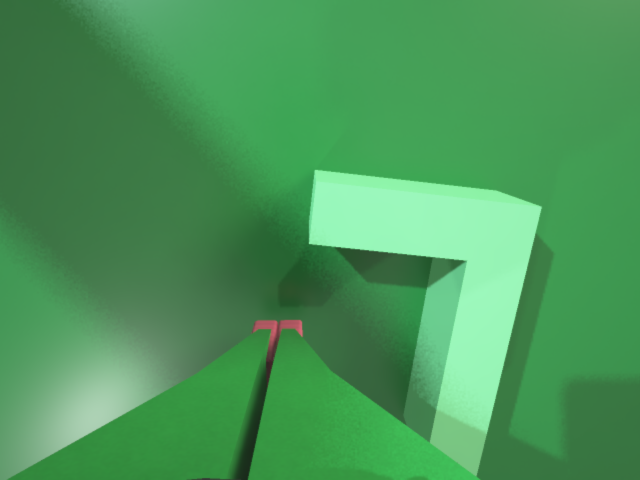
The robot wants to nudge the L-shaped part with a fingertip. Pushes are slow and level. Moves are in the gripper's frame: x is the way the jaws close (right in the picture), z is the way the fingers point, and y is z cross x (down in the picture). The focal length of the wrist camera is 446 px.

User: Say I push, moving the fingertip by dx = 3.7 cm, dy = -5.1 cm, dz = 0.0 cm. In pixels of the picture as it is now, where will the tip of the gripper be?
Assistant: (410, 156)

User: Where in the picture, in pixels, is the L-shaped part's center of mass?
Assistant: (436, 291)

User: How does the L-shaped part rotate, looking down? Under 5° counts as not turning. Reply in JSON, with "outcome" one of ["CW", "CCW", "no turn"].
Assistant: {"outcome": "CW"}

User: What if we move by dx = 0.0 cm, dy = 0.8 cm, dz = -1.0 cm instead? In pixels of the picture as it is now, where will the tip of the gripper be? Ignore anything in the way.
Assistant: (277, 376)
